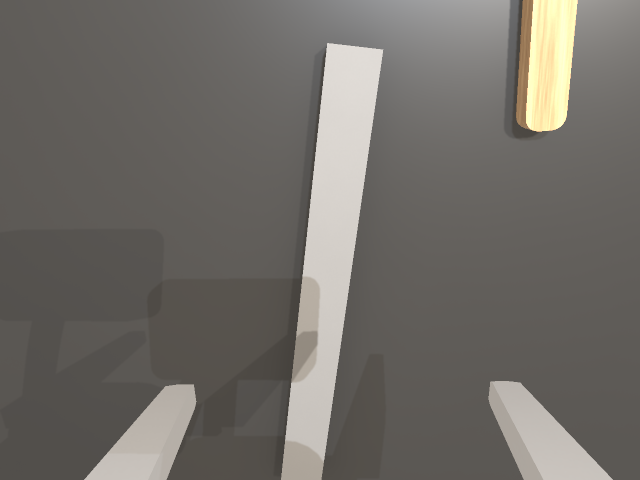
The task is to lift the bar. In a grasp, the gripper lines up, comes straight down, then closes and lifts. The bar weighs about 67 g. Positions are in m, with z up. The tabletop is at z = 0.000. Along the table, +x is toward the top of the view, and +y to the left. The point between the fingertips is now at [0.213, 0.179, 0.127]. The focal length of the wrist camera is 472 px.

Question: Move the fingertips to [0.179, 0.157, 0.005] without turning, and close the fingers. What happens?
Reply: A finger hits the bar on the way in.

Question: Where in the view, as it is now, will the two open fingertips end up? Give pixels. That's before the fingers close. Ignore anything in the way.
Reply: [304, 300] and [453, 298]

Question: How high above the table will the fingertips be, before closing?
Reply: 0.005 m

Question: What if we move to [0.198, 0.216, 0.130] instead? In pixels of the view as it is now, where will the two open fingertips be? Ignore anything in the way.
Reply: [63, 444] and [348, 442]

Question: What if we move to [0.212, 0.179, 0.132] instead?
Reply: [189, 410] and [496, 407]

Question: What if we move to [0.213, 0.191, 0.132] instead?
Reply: [143, 406] and [448, 403]
